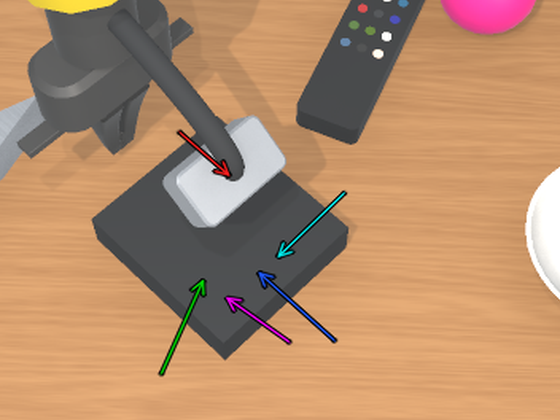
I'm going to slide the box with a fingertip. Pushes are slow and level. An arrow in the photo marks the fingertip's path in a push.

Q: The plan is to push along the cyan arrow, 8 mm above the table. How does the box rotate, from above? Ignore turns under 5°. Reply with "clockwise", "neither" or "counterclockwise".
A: clockwise
